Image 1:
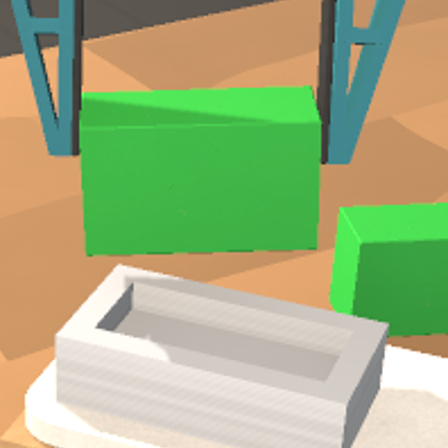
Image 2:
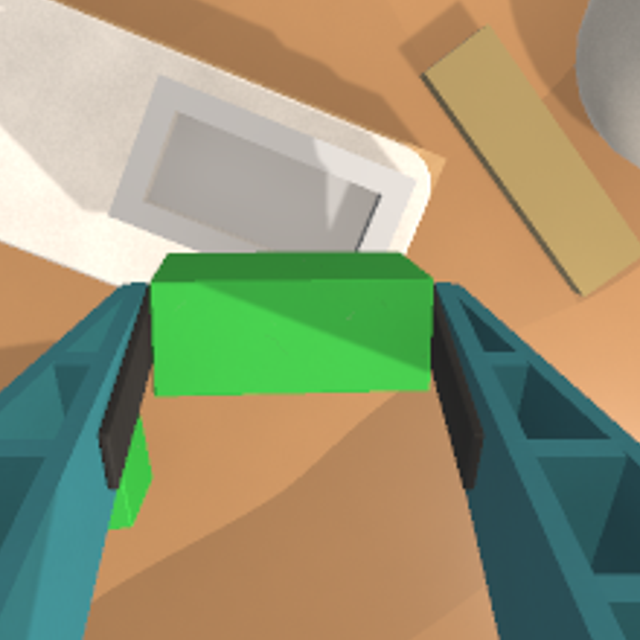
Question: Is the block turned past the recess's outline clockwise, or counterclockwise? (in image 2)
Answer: counterclockwise

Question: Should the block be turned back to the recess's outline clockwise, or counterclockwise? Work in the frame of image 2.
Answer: clockwise

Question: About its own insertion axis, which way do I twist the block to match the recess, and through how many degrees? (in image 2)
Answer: Clockwise, through 21.9 degrees.

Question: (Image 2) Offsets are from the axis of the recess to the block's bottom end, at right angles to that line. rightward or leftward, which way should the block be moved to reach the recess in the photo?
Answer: leftward

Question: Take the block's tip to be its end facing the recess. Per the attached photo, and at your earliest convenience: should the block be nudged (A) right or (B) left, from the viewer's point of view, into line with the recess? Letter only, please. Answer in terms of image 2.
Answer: B

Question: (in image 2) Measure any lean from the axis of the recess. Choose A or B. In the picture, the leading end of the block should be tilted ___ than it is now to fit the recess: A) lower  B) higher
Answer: A

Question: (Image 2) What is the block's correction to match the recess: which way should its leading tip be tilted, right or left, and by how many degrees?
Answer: Right, 3.5 degrees

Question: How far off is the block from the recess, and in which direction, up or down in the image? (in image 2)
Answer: 17 mm down
